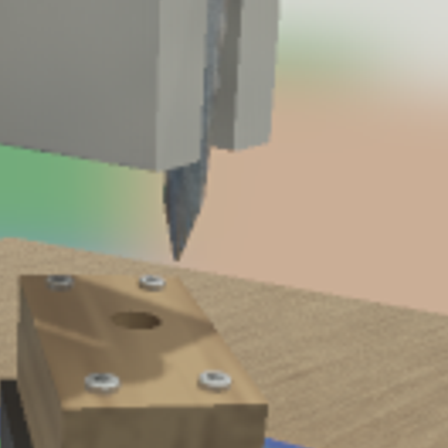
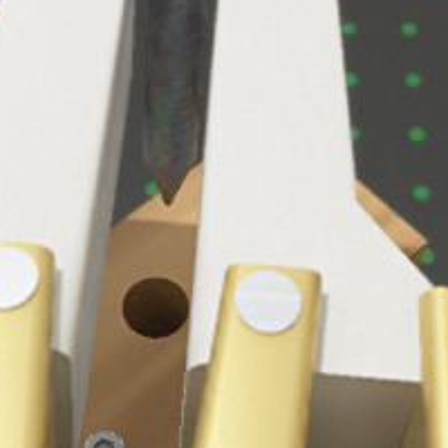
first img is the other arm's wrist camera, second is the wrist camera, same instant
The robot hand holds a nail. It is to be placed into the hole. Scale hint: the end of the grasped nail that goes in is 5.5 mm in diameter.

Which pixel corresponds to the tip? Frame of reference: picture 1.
x=176, y=259
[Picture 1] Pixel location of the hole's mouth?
x=135, y=320
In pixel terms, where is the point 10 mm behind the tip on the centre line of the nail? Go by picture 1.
x=184, y=186
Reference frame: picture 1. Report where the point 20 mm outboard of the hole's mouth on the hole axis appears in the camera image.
x=144, y=178
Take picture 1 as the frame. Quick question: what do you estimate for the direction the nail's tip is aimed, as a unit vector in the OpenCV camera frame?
[-0.13, 0.88, 0.45]
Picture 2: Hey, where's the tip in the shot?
x=168, y=202
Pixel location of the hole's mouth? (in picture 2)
x=155, y=307
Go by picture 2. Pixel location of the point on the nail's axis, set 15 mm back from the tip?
x=171, y=110
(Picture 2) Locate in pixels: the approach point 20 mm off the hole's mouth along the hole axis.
x=160, y=199
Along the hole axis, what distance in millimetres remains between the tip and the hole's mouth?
10.4 mm
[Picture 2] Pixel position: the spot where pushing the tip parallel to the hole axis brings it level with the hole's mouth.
x=165, y=257
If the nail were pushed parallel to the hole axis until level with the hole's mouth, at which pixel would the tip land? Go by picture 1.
x=170, y=332
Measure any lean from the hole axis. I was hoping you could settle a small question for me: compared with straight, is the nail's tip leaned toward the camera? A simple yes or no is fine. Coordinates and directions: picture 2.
Yes
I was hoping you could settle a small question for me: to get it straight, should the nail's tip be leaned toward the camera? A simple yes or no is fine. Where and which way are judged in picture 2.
No
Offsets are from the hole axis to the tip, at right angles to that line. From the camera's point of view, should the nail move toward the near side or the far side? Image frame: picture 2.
Toward the near side.
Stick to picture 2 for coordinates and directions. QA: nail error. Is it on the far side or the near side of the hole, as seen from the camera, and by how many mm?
Far side, 6.2 mm
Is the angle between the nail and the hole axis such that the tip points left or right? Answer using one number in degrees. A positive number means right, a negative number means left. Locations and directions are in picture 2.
+0.5
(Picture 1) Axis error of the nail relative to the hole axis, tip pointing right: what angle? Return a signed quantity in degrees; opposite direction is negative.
-2.1
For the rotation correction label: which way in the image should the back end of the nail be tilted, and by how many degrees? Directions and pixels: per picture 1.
Left, 2.1°
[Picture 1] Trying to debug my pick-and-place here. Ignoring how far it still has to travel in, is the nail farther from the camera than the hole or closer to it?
Closer
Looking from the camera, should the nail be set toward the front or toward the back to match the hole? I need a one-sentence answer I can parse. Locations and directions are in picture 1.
It should be set toward the back.
